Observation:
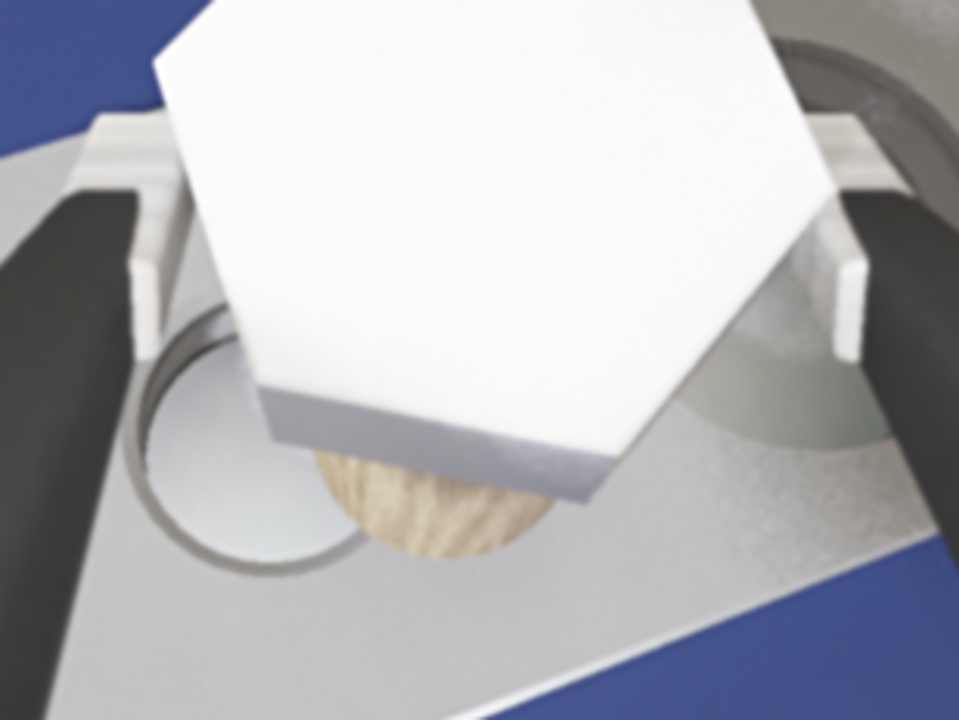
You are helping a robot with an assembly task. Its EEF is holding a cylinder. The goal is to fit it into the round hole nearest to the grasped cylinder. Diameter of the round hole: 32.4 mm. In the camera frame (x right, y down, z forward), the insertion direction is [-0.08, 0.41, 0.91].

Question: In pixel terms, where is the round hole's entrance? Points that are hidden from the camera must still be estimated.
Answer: x=272, y=419

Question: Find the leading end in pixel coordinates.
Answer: x=445, y=418

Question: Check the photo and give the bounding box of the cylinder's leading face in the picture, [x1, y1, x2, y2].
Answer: [310, 287, 579, 558]

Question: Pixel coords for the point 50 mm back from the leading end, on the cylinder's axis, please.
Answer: x=462, y=305

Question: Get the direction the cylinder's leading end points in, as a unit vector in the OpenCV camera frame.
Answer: [0.00, 0.42, 0.91]

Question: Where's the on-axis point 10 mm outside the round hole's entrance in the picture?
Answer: x=274, y=402

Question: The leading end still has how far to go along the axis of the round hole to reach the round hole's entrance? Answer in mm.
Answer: Can't tell exactly from nearly end-on: about 0 to 15 mm. A side view would settle it.

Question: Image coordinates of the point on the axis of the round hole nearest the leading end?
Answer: x=274, y=403

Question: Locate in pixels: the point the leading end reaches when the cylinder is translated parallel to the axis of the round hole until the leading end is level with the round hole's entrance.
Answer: x=436, y=434

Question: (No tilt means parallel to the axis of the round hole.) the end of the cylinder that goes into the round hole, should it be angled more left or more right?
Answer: left

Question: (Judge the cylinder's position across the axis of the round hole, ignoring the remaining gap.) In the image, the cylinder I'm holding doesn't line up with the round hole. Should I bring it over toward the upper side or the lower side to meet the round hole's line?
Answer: upper

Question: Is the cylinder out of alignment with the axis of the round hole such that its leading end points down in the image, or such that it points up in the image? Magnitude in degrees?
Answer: 0°

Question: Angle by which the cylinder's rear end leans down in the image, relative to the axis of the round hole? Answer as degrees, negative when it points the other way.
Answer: 0

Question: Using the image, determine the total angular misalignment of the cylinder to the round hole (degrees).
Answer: 4°
